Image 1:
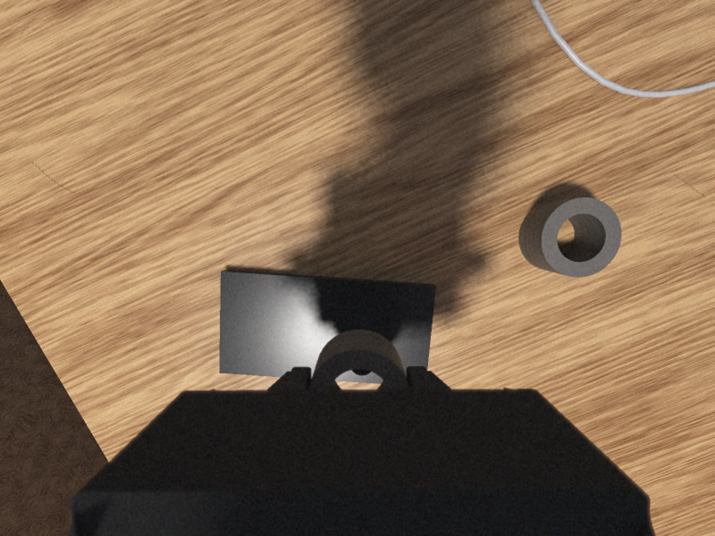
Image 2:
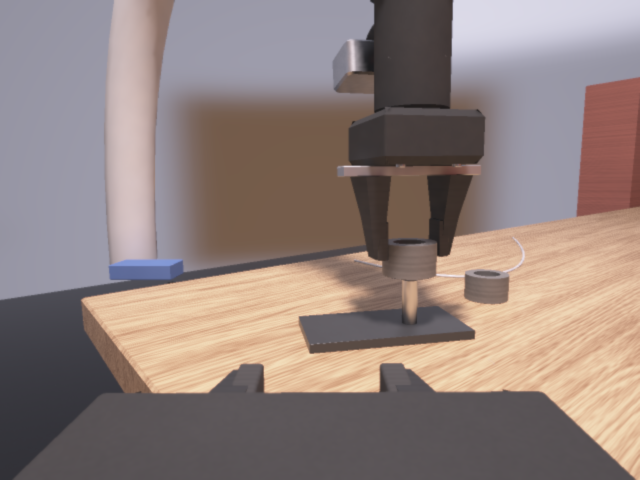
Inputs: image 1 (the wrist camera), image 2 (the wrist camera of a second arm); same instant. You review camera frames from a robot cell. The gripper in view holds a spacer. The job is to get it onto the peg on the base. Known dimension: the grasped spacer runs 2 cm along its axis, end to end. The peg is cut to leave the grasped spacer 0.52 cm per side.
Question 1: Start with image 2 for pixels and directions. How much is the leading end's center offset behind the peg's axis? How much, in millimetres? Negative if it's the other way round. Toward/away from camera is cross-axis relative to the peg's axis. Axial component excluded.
-1

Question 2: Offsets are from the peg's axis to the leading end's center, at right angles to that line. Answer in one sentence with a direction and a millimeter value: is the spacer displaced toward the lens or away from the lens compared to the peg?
It is displaced 1 mm toward the lens.

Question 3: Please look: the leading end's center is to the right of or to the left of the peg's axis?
Left
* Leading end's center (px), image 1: [359, 370]
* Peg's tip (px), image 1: [362, 364]
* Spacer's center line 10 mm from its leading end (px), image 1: [359, 383]
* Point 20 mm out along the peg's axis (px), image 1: [362, 389]
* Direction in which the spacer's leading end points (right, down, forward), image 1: [0.01, -0.14, 0.99]
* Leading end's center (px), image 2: [408, 273]
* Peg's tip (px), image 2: [409, 279]
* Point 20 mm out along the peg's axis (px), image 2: [410, 248]
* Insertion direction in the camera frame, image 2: [0.02, 0.99, 0.14]
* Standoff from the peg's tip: 4 mm
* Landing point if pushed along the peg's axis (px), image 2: [408, 280]
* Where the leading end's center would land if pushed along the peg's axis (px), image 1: [359, 366]
